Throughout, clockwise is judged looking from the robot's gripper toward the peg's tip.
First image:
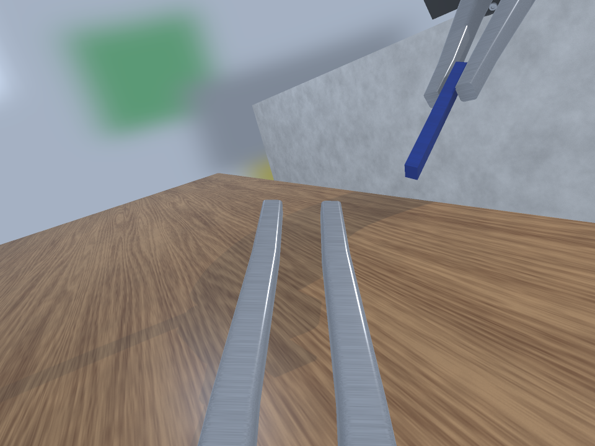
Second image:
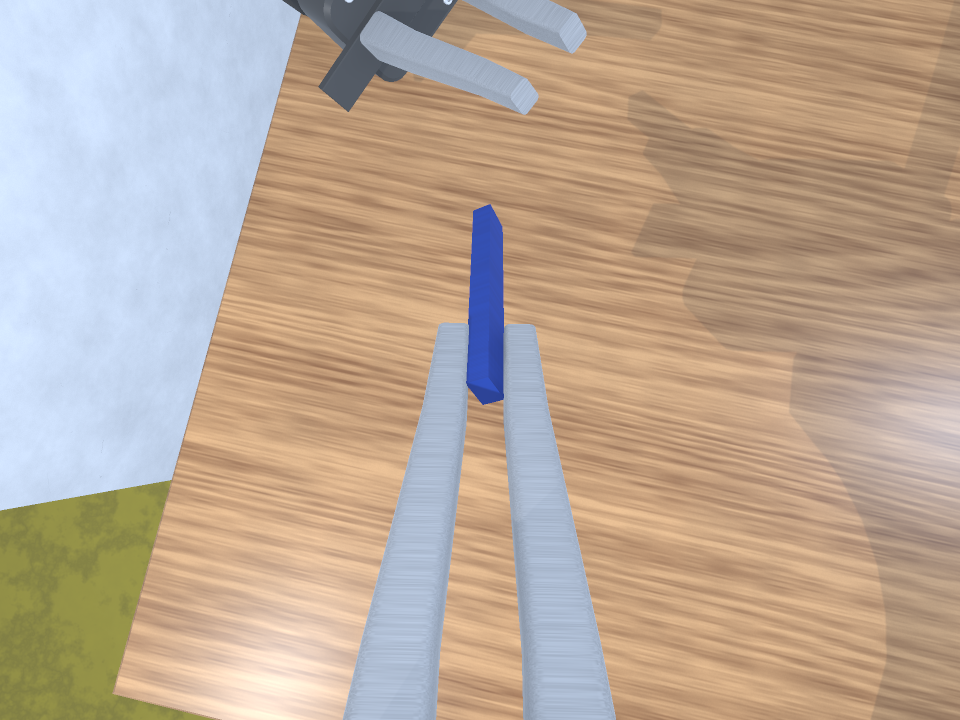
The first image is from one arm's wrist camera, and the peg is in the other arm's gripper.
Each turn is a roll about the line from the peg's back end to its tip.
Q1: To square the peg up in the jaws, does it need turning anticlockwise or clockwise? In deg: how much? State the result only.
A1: 26° clockwise
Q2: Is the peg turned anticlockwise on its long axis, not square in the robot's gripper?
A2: Yes
